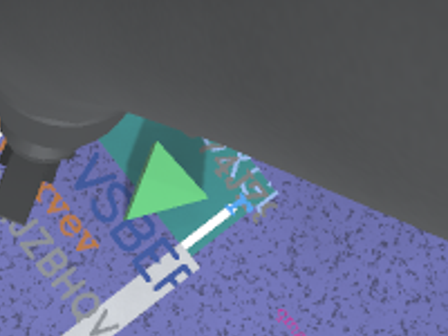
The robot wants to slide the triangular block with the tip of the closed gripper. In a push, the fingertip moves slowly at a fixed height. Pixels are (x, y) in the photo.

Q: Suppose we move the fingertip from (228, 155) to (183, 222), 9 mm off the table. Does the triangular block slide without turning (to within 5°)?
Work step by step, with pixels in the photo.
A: In the photo, it goes mostly down.
The center of mass is at (161, 187).
The push's line passes right of the center of mass.
Pushing down, right of the center of mass, turns it clockwise.
Answer: No
